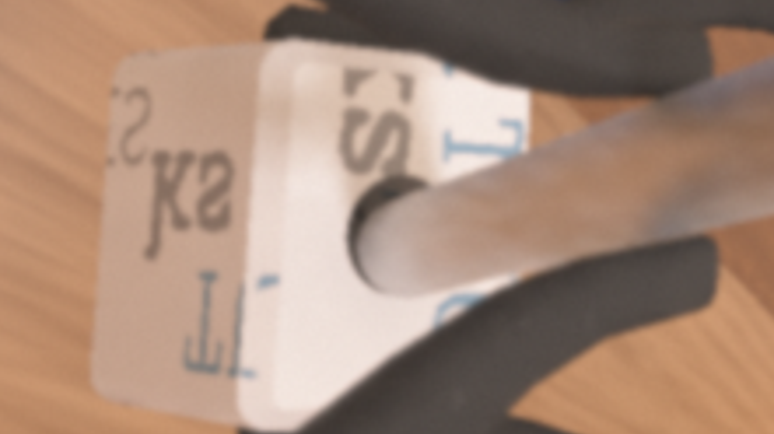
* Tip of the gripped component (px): (408,248)
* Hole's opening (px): (401,234)
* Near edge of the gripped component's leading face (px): (357,247)
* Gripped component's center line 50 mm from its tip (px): (620,183)
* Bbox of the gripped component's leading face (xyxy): [358, 199, 457, 298]
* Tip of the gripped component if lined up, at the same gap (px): (410,235)
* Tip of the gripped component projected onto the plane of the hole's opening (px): (399,247)

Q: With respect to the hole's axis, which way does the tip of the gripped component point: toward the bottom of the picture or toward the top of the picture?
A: Down

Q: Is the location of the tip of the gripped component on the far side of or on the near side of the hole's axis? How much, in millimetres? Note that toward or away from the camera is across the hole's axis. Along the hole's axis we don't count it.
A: Near side, 0.1 mm

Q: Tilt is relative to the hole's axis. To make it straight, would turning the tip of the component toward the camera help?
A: Yes
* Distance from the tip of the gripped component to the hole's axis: 1.3 mm
